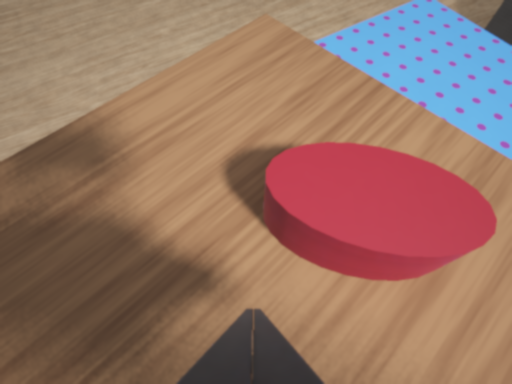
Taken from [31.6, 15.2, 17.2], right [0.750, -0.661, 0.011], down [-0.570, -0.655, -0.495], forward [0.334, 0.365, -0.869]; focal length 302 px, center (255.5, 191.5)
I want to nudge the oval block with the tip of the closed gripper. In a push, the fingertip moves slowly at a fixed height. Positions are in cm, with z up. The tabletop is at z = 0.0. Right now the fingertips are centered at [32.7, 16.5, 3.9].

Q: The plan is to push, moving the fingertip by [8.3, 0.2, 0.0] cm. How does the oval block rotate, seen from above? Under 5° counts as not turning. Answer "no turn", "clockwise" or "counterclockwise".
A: no turn

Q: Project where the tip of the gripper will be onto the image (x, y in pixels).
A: [375, 197]

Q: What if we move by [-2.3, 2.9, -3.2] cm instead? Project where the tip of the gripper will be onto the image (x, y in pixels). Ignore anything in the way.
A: [182, 311]

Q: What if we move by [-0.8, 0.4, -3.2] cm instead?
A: [236, 331]

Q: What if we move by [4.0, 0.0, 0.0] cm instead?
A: [319, 255]

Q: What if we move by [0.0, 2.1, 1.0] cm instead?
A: [218, 272]
